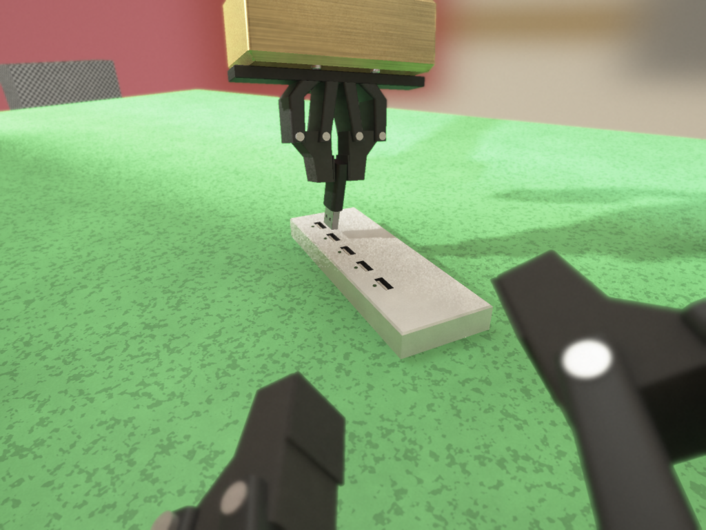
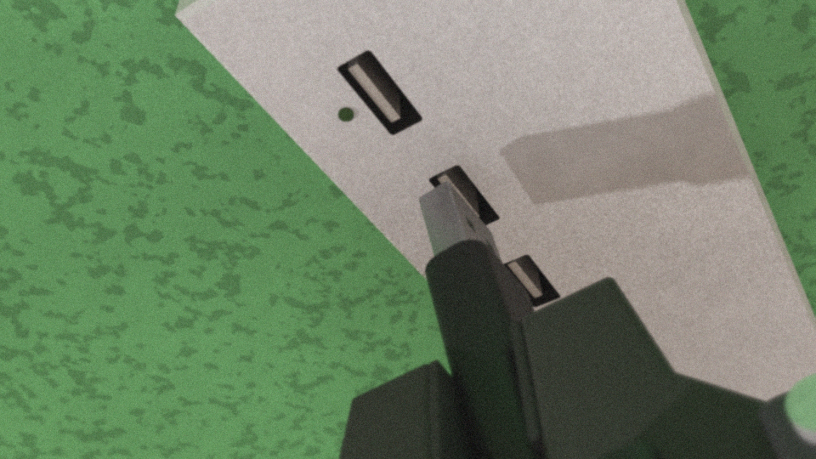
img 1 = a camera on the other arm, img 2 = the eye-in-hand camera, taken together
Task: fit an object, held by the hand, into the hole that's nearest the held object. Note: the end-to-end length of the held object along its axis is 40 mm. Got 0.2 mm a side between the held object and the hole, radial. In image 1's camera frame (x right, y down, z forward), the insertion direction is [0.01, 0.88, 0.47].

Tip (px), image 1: (330, 226)
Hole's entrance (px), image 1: (333, 237)
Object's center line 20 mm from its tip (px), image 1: (334, 194)
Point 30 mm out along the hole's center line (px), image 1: (331, 190)
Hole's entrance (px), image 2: (465, 199)
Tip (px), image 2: (455, 215)
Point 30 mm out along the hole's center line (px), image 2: (488, 383)
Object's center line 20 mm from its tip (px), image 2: (493, 332)
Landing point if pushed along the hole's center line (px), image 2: (452, 183)
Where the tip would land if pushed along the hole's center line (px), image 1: (330, 235)
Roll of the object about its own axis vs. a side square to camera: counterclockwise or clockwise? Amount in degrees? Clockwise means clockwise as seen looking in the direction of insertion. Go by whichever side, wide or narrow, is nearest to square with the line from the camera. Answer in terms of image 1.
27° counterclockwise
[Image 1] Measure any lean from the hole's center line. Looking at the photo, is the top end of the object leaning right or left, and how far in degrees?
Right, 8°
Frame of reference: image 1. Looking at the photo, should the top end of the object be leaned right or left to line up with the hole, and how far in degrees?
Left, 8°
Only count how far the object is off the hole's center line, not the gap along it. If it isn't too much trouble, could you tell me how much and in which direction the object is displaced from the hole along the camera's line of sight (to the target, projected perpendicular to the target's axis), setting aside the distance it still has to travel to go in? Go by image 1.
3 mm away from the camera
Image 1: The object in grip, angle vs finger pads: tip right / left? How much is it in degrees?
3° left
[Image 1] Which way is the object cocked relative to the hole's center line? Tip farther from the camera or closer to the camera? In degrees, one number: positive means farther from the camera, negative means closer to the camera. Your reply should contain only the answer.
-2
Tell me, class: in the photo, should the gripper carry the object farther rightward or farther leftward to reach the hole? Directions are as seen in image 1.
It should carry it farther rightward.
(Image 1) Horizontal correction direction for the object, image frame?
right
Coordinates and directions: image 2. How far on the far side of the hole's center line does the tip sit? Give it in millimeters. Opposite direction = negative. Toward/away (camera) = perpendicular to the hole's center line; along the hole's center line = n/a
-3
